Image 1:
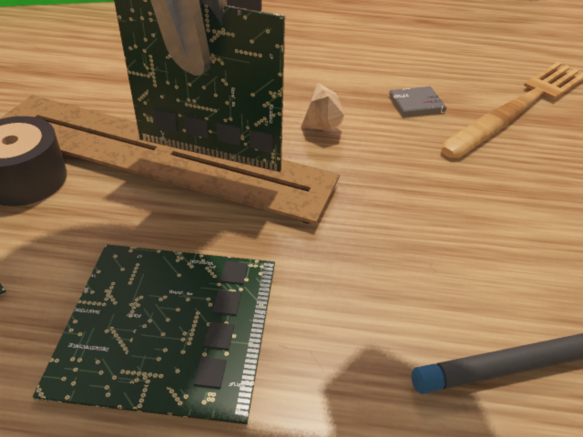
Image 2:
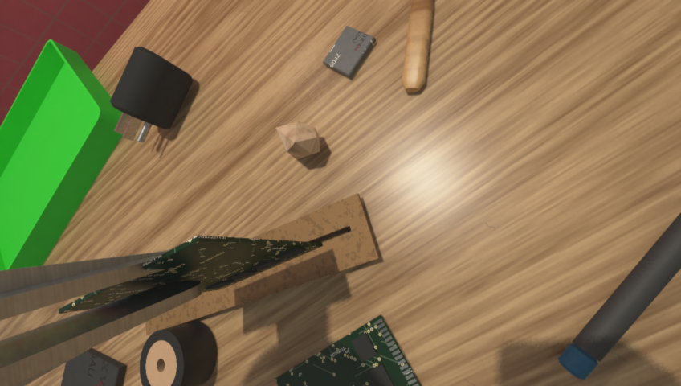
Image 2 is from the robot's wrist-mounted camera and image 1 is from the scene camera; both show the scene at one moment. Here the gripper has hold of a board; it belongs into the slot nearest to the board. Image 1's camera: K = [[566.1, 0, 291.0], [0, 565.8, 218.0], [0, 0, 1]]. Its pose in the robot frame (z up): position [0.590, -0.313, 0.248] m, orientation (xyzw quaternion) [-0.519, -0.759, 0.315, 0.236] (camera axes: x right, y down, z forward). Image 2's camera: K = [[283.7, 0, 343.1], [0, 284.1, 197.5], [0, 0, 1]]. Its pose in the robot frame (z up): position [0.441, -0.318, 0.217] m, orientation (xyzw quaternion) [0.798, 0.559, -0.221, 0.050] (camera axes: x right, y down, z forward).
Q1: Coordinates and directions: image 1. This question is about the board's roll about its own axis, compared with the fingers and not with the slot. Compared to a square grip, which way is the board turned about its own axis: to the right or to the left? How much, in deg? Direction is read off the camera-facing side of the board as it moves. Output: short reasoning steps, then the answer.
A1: Across its leading end, its midline runs from (143, 139) to (278, 170)
Square in the fingers, that would run from (157, 128) to (266, 184)
So it's rolled about 18° to the right
=> right, 18°
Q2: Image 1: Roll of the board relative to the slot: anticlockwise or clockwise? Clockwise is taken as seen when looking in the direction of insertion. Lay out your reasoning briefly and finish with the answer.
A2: Across its leading end, its midline runs from (143, 139) to (278, 170)
Matched to the slot, that would run from (144, 138) to (277, 172)
So it's rolled about 2° anticlockwise
=> anticlockwise
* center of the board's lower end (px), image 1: (208, 154)
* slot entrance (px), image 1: (238, 170)
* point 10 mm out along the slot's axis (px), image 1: (237, 152)
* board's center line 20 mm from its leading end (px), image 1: (205, 114)
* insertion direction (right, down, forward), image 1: [-0.03, 0.72, 0.69]
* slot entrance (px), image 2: (294, 249)
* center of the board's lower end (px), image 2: (268, 267)
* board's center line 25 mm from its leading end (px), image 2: (229, 270)
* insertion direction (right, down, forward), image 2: [0.41, 0.17, 0.90]
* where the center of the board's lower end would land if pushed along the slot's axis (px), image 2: (279, 266)
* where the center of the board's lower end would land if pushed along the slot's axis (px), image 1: (210, 171)
